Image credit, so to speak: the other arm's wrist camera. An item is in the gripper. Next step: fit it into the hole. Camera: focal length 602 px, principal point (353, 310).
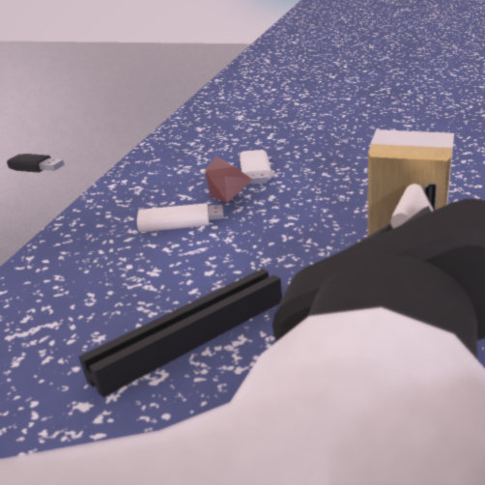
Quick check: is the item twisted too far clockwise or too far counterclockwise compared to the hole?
counterclockwise

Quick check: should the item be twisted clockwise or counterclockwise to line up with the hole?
clockwise
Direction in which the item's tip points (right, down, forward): [0.23, -0.46, 0.86]
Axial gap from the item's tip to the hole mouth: 2.6 mm

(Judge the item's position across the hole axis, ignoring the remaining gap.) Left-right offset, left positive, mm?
3.3 mm

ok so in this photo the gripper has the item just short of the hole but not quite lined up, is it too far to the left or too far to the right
too far to the left

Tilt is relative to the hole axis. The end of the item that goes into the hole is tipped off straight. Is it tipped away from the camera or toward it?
away

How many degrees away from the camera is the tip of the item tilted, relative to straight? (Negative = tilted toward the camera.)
6°
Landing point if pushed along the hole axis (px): (423, 196)
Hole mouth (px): (429, 198)
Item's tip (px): (422, 198)
